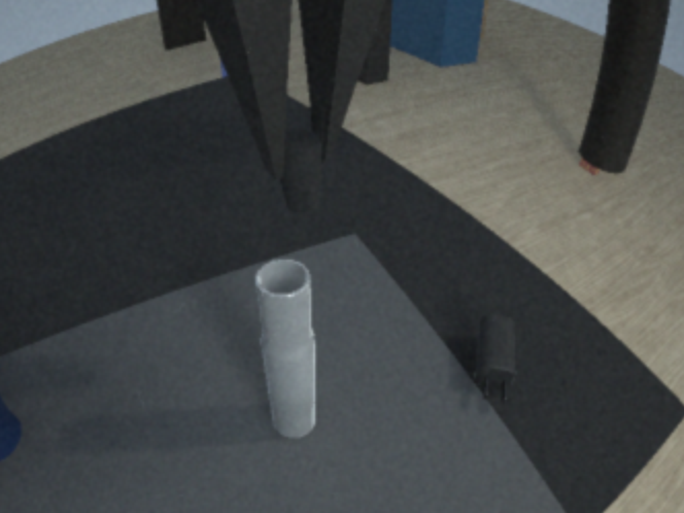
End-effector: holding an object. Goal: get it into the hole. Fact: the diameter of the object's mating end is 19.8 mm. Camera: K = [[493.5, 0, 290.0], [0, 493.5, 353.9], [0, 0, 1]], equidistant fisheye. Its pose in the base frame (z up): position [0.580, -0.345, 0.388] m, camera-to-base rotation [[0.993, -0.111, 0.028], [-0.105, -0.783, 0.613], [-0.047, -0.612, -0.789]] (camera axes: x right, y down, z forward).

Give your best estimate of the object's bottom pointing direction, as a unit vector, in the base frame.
[0.04, -0.08, -1.00]

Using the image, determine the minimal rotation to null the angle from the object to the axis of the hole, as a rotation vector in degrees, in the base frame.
[5, 3, 0]

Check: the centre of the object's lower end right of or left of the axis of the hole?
Right

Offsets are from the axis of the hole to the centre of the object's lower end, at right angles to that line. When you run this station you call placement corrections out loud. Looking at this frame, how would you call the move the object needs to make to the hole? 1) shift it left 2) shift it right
1

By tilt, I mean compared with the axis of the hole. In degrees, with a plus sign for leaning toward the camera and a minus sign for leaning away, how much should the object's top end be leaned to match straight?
+4°

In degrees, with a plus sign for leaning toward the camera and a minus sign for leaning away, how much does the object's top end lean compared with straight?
-4°

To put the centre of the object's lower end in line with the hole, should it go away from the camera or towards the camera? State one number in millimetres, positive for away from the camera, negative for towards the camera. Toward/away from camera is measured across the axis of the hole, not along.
-41.8

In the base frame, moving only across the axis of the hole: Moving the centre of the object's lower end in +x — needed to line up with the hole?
No

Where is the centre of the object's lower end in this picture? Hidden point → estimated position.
(303, 204)

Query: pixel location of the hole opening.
(282, 276)

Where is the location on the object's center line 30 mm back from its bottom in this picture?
(297, 147)

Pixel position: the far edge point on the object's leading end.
(302, 196)

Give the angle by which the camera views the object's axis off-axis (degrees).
60°

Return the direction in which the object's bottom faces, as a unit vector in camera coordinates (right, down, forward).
[0.10, 0.67, 0.74]

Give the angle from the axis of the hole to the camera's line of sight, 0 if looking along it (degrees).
47°

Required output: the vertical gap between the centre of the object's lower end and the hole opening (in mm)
8.0 mm

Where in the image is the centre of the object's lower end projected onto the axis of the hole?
(281, 262)

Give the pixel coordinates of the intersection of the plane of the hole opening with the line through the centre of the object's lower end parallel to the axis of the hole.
(303, 217)
